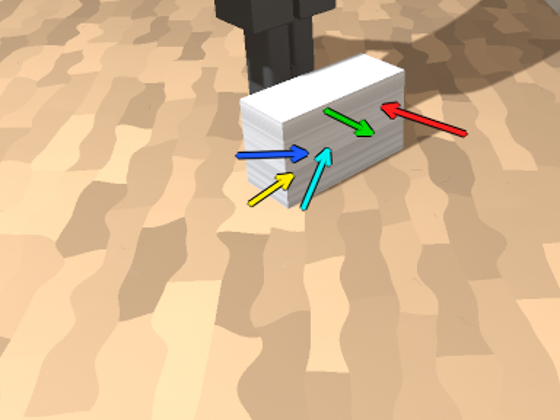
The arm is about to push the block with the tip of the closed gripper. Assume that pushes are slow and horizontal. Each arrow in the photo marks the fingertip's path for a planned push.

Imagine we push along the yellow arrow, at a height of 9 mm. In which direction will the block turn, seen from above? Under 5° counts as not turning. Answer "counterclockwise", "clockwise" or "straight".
straight
